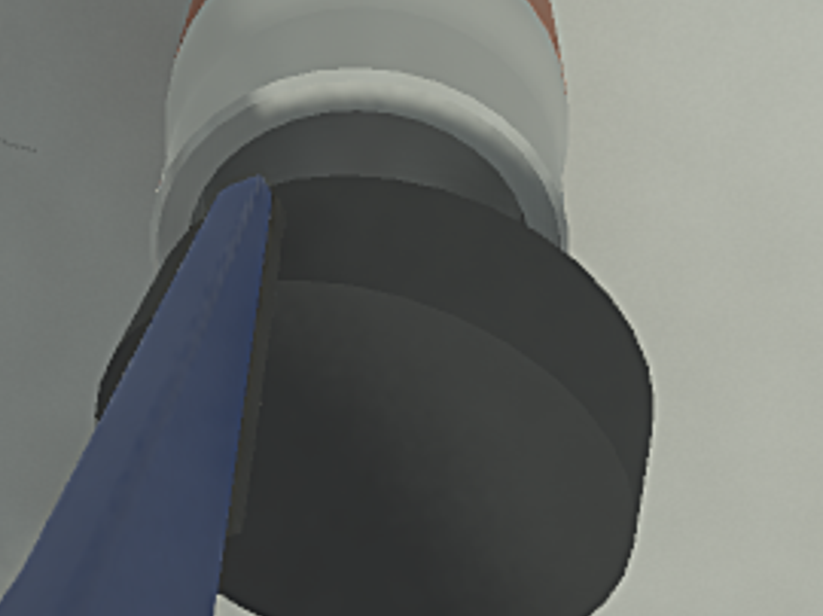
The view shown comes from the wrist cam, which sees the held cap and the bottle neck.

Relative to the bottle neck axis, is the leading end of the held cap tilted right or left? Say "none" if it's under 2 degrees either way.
right
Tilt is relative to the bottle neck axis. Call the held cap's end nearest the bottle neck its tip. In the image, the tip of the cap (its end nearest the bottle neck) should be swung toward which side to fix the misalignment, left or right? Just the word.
left
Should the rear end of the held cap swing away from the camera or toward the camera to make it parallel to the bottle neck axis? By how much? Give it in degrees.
toward, 6 degrees
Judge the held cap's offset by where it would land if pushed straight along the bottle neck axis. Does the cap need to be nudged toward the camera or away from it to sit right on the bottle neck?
Toward it
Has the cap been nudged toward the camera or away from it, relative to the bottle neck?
Away from it
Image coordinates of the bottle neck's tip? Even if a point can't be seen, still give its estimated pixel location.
x=358, y=265
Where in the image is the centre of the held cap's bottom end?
x=393, y=386
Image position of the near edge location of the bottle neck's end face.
x=364, y=81
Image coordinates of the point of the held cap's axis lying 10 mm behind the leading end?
x=368, y=457
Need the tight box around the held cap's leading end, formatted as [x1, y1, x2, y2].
[151, 173, 653, 552]
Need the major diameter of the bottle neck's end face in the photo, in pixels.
403 px
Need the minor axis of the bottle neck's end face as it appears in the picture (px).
335 px
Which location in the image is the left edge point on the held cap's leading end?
x=151, y=337
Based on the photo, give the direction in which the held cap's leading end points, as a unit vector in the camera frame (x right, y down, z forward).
[0.26, -0.70, 0.66]
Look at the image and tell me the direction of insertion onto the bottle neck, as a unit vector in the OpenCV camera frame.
[0.04, -0.65, 0.76]
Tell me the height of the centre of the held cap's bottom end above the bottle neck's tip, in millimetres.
16.5 mm
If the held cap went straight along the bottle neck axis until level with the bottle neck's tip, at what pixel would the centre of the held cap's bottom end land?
x=395, y=290
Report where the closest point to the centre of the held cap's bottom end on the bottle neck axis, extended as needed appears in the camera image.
x=352, y=360
